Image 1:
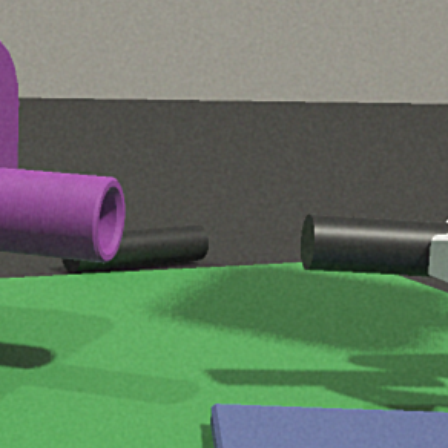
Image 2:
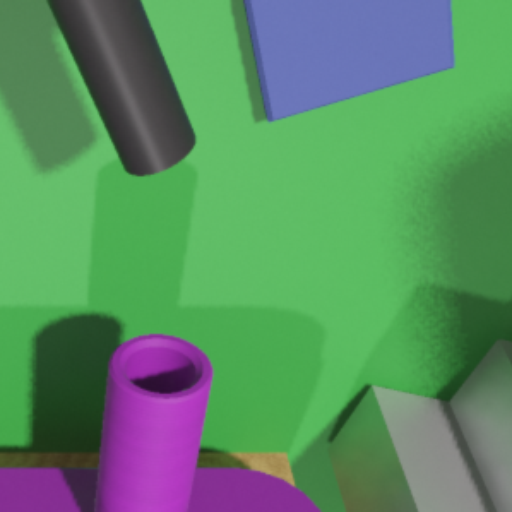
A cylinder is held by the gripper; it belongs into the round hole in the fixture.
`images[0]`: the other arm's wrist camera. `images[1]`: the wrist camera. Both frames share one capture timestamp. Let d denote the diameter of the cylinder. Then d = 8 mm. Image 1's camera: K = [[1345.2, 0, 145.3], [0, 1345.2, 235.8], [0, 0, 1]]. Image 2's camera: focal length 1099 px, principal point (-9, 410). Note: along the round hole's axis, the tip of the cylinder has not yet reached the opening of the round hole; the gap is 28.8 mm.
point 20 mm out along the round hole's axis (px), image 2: (180, 227)
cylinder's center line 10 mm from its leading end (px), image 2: (123, 68)
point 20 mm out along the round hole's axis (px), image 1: (242, 233)
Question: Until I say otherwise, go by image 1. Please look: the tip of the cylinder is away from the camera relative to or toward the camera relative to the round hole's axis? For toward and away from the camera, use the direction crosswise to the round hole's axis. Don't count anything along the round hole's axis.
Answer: away
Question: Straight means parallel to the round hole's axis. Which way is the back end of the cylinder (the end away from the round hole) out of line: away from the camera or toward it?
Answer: Away from the camera
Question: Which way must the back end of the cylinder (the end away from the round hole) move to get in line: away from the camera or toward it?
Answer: Toward it
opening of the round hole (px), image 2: (161, 365)
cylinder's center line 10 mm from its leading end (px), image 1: (375, 246)
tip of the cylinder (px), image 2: (159, 151)
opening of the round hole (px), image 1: (110, 220)
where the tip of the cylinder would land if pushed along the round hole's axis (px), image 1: (118, 223)
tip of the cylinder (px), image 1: (307, 242)
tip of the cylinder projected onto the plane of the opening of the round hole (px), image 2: (134, 360)
